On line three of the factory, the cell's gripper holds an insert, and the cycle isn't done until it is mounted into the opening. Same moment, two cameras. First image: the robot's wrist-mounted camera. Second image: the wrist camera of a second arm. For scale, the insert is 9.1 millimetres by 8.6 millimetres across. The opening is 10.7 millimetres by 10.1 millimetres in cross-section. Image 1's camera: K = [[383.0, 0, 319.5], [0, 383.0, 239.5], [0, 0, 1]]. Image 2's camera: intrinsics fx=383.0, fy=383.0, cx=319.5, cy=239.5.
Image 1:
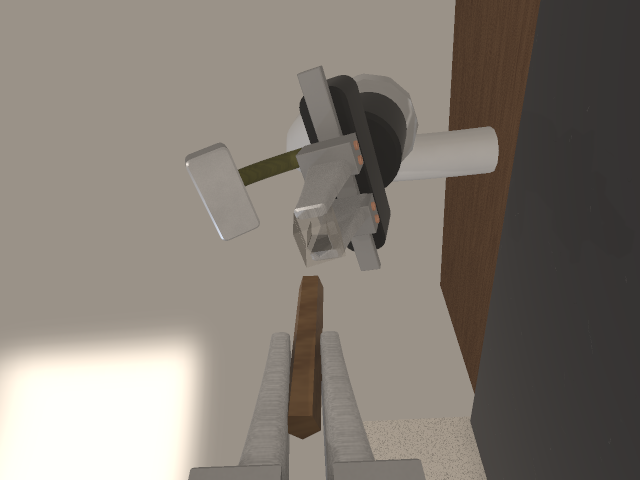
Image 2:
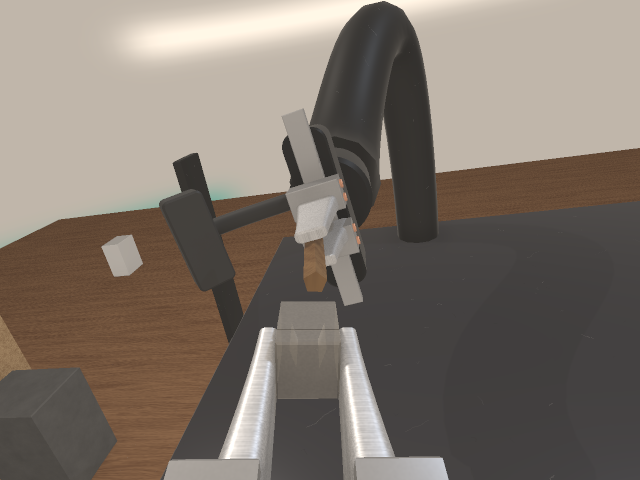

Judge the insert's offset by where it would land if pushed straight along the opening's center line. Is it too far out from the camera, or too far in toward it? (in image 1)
Too far out from the camera, 3.9 mm.
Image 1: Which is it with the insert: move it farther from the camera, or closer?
Move it closer to the camera, 3.9 mm.
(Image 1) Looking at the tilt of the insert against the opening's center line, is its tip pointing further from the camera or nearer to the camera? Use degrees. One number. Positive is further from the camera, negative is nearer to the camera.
-1
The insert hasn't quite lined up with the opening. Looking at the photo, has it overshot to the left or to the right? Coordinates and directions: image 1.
It has overshot to the left.
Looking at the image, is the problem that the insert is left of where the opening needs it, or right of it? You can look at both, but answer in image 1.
It's left of it.
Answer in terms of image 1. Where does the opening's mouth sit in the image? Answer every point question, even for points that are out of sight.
(319, 245)
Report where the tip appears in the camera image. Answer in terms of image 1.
(311, 284)
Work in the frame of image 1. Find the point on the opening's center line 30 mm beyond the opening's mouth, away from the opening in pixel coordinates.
(323, 284)
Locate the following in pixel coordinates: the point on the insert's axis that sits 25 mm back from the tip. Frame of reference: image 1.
(308, 330)
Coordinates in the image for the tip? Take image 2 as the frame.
(315, 282)
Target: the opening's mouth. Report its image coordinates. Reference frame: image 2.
(308, 326)
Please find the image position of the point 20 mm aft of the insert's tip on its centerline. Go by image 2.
(314, 261)
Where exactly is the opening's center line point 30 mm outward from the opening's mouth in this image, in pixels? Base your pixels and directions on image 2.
(308, 288)
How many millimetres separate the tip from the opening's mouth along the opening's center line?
23.5 mm
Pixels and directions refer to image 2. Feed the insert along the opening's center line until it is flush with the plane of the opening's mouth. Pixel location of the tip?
(316, 311)
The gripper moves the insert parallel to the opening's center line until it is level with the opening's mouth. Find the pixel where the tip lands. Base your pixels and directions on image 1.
(309, 253)
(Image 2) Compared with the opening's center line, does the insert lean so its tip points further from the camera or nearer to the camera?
Further
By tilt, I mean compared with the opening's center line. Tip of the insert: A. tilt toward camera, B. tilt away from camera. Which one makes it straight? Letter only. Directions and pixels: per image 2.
A
